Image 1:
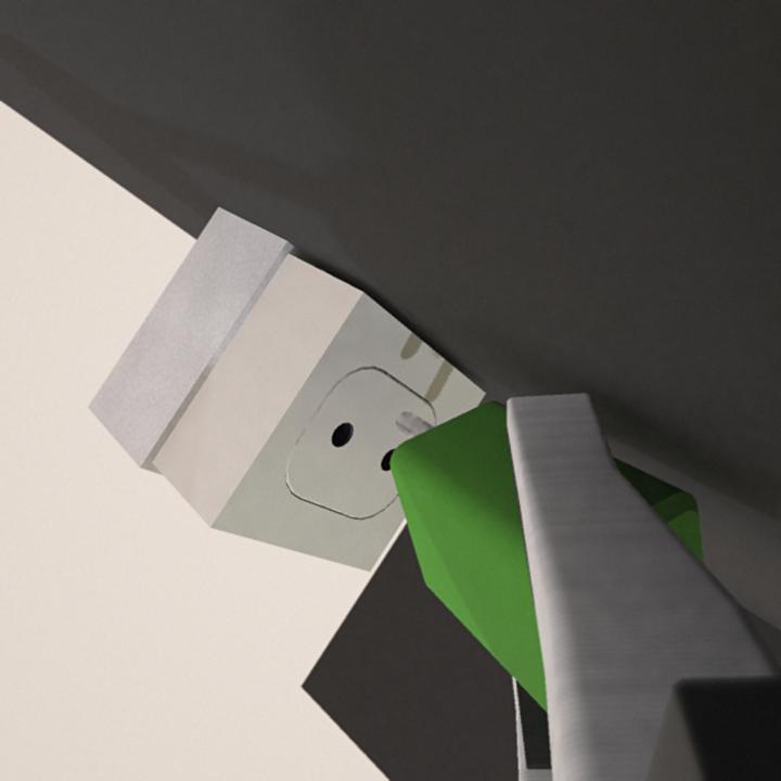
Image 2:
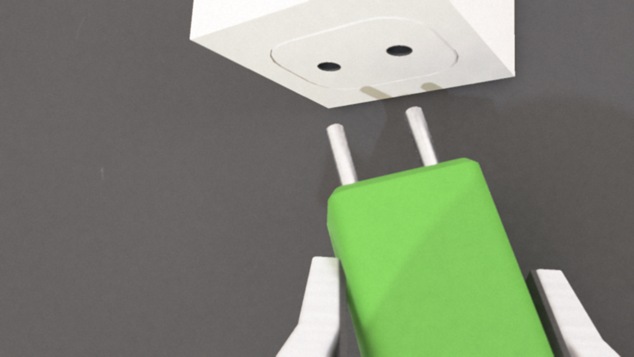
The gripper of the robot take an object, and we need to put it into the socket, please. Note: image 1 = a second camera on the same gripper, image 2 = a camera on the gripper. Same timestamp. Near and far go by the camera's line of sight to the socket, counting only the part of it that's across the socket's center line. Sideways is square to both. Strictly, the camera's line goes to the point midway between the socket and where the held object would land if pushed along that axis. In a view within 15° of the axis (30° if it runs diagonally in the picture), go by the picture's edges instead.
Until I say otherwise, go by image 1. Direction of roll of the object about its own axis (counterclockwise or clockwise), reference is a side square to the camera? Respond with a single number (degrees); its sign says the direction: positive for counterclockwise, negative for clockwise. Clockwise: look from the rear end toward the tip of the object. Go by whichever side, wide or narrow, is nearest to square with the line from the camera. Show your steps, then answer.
Across its tip, its midline runs from (407, 464) to (424, 456)
Square to the camera, that would run from (410, 468) to (421, 452)
So it's rolled about 32° clockwise
Answer: -32
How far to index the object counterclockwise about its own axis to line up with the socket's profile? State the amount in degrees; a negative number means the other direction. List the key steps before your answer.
Across its tip, its midline runs from (407, 464) to (424, 456)
Matched to the socket, that would run from (410, 468) to (421, 451)
So it's rolled about 37° clockwise
Answer: +37
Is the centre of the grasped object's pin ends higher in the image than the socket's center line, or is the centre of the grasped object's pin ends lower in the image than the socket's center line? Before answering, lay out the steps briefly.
Tip at (415, 460), socket at (367, 448)
Gap along the axis ≈ 13.4 mm
Pushed straight in, it lands at (374, 431)
Its miss has a component of 17.9 px up in the image
Scale that way ≈ 4.54 px/mm
Offset = 17.9 / 4.54 = 3.9 mm
Answer: higher
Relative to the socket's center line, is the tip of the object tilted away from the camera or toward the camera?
away
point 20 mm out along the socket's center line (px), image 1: (429, 493)
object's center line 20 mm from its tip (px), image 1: (466, 497)
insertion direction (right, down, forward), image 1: [-0.65, -0.41, 0.64]
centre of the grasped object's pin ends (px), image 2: (373, 119)
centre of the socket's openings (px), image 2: (362, 59)
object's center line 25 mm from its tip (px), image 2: (404, 218)
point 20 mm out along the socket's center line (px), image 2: (358, 142)
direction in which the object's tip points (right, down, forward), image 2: [-0.24, -0.90, 0.36]
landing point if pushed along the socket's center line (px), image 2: (375, 64)
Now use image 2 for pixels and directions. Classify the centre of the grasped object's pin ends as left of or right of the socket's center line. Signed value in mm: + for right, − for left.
+3.0
